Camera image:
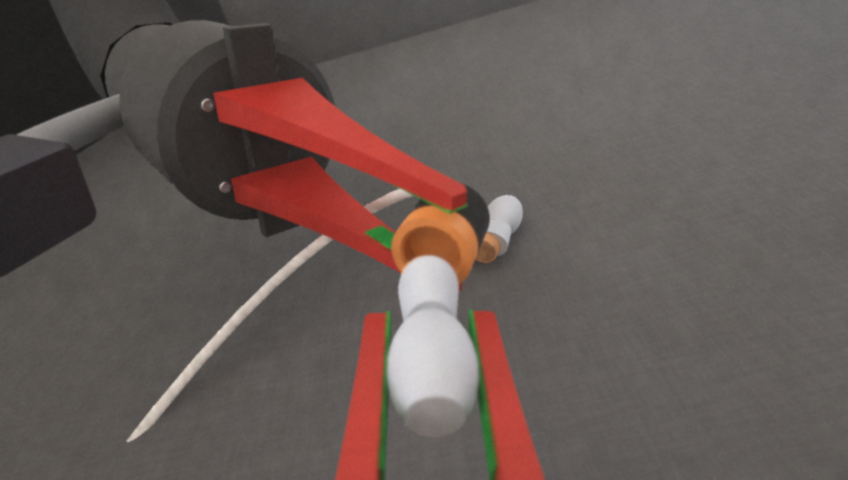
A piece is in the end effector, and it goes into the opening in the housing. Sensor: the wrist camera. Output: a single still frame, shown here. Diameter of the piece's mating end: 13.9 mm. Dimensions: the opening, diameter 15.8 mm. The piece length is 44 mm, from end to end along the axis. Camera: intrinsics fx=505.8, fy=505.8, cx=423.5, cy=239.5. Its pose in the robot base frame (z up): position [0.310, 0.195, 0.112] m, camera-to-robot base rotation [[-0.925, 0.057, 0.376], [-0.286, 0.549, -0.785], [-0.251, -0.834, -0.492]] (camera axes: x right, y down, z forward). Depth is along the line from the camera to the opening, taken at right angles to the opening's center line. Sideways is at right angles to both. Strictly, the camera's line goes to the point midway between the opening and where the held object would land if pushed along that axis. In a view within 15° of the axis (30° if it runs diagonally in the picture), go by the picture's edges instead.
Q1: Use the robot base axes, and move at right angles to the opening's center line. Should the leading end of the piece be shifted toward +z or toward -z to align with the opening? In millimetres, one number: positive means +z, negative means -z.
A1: 4
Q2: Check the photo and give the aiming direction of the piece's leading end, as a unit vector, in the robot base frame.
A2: [0.31, -0.95, 0.05]
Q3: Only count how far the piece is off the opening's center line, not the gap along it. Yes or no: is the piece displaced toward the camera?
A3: No
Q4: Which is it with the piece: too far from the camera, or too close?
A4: Too far from the camera, 3 mm.
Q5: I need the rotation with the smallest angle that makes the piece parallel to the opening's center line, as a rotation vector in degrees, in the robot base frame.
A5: [7, 1, -18]
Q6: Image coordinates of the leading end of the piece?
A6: (427, 275)
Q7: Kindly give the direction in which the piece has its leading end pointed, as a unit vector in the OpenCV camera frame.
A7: [-0.03, -0.55, 0.84]
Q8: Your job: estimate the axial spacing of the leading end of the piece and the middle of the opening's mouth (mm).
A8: 4 mm
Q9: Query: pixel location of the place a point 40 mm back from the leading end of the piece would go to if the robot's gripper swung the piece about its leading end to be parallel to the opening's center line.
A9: (366, 388)
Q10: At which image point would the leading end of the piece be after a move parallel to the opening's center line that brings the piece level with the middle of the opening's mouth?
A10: (432, 267)
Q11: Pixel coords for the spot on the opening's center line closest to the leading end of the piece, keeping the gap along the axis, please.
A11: (425, 264)
